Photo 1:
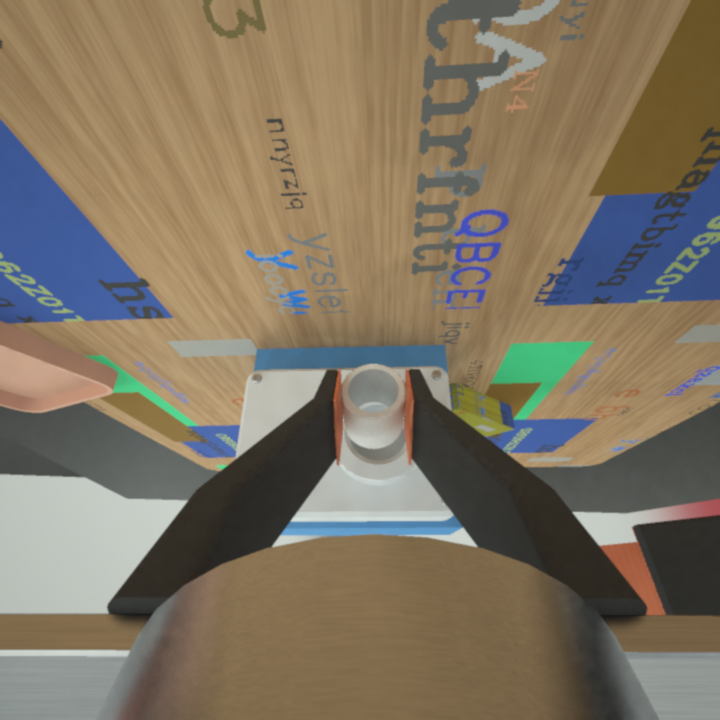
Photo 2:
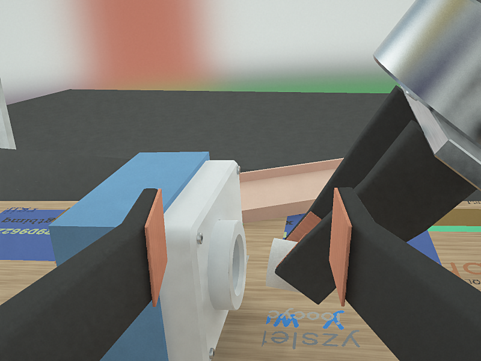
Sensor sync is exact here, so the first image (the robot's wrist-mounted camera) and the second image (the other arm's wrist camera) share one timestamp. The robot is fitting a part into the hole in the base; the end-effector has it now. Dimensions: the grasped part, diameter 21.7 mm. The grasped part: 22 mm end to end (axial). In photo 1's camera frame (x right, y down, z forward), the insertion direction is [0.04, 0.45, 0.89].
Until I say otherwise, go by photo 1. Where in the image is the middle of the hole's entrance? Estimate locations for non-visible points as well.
(378, 430)

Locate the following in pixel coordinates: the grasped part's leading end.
(373, 421)

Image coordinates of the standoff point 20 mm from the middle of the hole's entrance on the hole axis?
(377, 413)

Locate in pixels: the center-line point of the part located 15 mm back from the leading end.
(373, 400)

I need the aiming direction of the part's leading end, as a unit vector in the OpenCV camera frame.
[0.01, 0.59, 0.81]

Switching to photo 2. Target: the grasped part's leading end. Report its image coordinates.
(270, 261)

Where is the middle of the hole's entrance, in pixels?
(238, 264)

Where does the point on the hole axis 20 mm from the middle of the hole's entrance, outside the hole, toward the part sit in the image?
(282, 266)

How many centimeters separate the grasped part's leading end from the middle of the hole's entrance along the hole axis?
1.43 cm

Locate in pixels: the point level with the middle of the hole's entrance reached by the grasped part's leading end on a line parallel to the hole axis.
(239, 261)

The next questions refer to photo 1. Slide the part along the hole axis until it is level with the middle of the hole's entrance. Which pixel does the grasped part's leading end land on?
(374, 433)

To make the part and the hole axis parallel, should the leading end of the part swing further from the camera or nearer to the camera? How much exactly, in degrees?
further, 9°

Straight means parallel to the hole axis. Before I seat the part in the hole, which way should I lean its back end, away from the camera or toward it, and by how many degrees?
Toward the camera, by 9 degrees.

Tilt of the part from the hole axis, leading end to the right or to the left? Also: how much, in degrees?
left, 2°

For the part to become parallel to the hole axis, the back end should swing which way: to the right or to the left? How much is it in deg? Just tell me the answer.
left, 2°

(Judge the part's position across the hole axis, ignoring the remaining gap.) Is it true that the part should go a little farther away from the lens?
Yes
